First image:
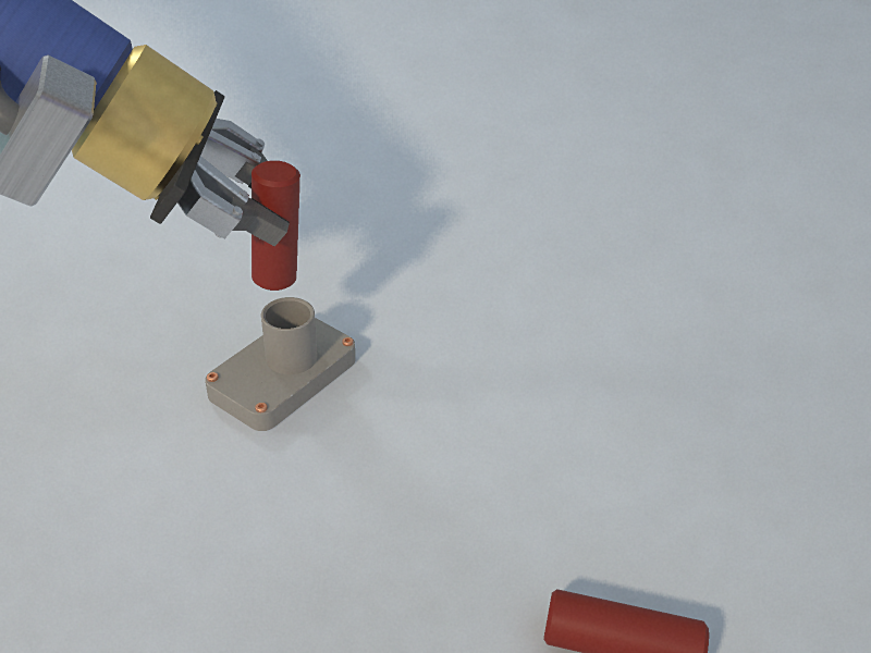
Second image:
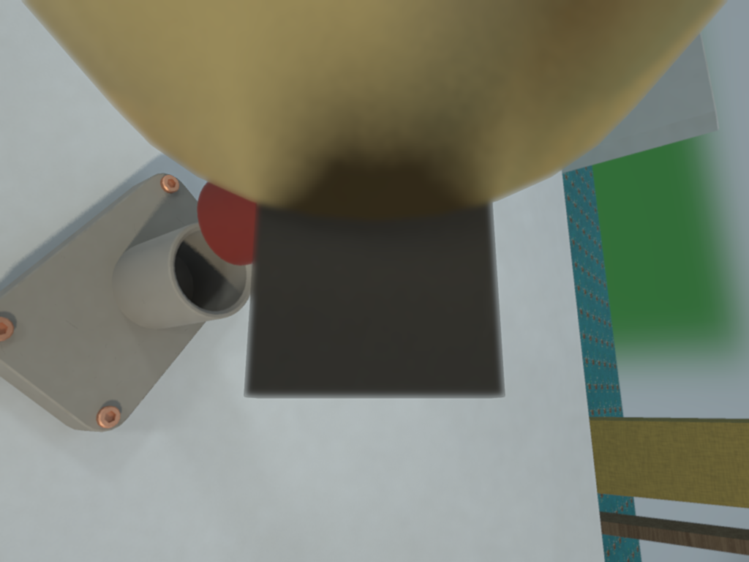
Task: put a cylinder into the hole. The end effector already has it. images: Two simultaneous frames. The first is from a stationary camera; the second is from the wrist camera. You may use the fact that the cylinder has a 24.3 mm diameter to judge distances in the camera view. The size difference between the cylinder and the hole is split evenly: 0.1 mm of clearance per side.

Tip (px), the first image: (274, 279)
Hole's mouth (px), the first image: (287, 313)
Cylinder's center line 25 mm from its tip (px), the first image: (274, 241)
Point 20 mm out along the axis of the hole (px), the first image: (285, 284)
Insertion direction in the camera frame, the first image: [-0.03, 0.77, 0.64]
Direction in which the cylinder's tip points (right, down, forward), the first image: [-0.12, 0.76, 0.63]
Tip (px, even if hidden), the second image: (230, 221)
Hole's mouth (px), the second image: (215, 269)
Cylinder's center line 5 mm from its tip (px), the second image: (243, 218)
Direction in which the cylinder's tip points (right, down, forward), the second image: [-0.84, 0.14, 0.52]
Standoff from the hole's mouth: 16.3 mm
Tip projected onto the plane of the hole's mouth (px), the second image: (195, 234)
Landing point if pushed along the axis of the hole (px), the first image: (276, 302)
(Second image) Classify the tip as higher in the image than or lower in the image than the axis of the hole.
Higher
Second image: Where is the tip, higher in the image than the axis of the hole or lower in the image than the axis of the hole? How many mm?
11.3 mm higher
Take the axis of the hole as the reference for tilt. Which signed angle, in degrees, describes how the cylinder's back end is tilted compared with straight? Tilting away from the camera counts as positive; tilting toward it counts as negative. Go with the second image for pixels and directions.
+4.6°
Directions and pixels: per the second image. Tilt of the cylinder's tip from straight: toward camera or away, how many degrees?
Toward, 4.6°
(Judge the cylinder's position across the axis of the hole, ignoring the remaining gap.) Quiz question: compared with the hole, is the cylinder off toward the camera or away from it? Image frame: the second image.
Toward it
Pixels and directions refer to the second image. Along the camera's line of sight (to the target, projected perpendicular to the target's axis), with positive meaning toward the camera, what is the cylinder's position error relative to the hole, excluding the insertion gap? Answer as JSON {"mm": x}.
{"mm": 2.3}
